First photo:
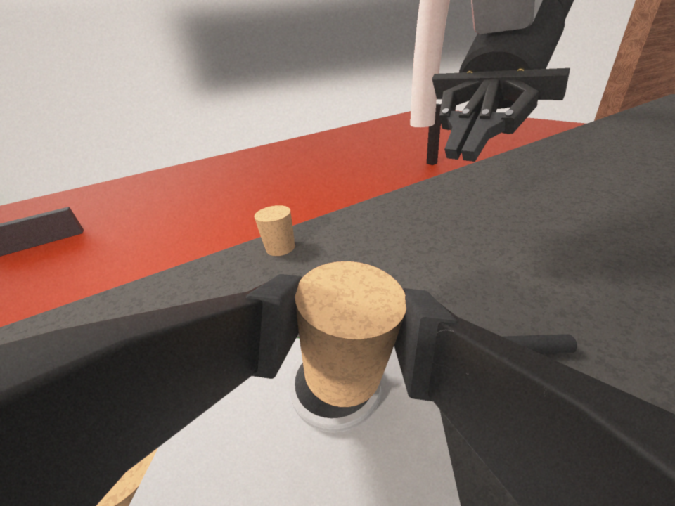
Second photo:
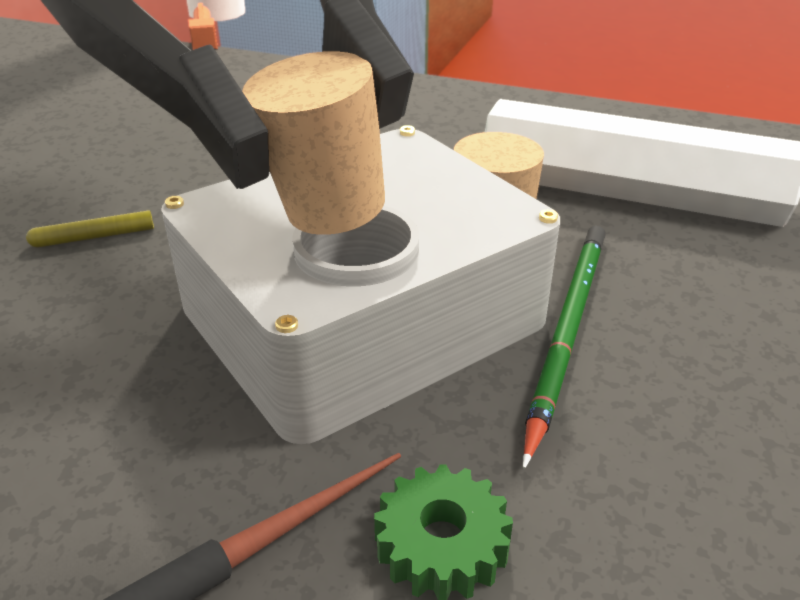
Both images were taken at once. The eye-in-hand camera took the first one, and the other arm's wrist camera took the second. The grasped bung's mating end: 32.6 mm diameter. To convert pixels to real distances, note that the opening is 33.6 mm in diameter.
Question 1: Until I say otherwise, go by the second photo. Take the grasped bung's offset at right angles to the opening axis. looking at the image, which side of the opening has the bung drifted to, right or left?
left

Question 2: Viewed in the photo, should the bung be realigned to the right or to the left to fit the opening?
Right

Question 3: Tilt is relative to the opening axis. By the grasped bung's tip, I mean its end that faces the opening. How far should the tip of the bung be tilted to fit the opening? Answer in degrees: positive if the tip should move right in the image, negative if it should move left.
-8°

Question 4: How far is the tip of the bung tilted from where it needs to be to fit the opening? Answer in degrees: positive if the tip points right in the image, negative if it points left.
+8°

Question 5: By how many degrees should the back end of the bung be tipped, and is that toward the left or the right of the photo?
8°, toward the right.

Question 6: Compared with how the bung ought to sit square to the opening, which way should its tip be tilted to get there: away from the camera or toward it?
Toward it

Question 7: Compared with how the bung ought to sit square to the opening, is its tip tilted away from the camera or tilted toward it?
Away from the camera

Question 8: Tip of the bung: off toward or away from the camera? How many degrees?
Away, 3°
